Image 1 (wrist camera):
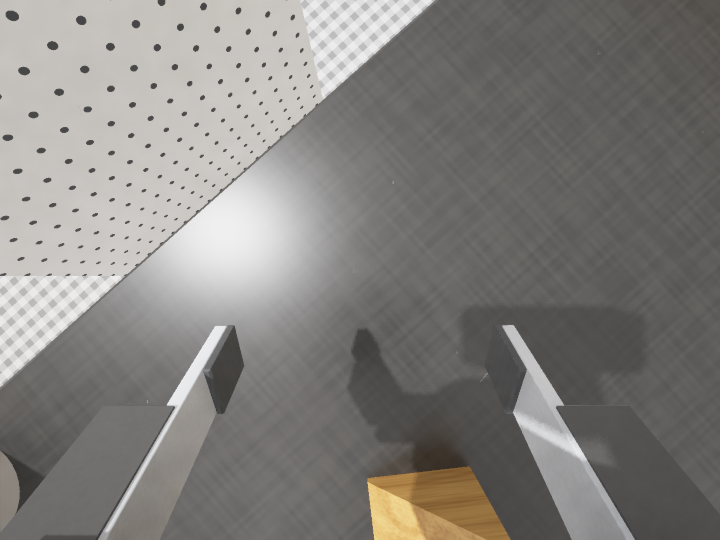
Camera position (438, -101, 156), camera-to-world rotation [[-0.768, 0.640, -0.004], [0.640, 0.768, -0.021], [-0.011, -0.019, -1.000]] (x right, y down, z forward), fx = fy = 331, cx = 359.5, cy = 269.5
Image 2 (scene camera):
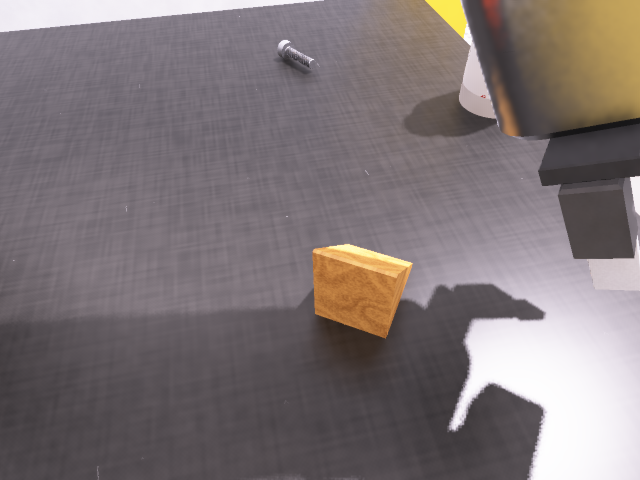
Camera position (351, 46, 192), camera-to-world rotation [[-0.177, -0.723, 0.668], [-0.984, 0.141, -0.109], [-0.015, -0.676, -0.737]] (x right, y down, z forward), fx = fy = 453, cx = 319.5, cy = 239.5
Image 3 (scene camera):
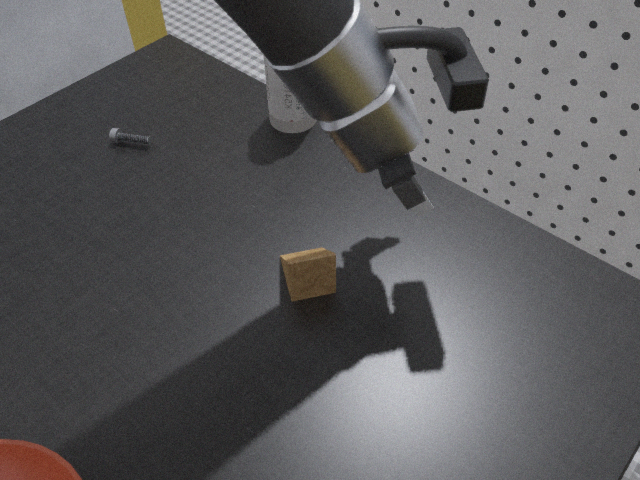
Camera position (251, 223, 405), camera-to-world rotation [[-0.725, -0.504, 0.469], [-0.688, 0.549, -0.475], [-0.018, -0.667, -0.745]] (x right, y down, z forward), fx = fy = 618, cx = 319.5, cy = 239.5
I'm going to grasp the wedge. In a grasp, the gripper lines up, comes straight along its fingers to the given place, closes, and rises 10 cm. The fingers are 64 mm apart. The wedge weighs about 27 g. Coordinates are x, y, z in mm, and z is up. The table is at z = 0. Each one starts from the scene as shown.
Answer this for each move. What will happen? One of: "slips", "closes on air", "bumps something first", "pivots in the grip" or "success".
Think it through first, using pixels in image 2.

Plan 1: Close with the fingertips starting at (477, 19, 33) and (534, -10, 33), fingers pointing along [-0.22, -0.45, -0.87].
Open fingertips: (336, 268) and (367, 179)
Their height above the table: 33 mm
Way in: a finger hits the wedge at (313, 251).
Answer: bumps something first

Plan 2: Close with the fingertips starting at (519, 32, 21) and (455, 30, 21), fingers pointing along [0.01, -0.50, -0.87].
Open fingertips: (295, 225) and (320, 328)
Their height above the table: 21 mm
Way in: clear.
The fingers overlap it by 9 mm from their tips.
They meet a corner or a slope.
That's too steep for friction to hold.
Answer: slips
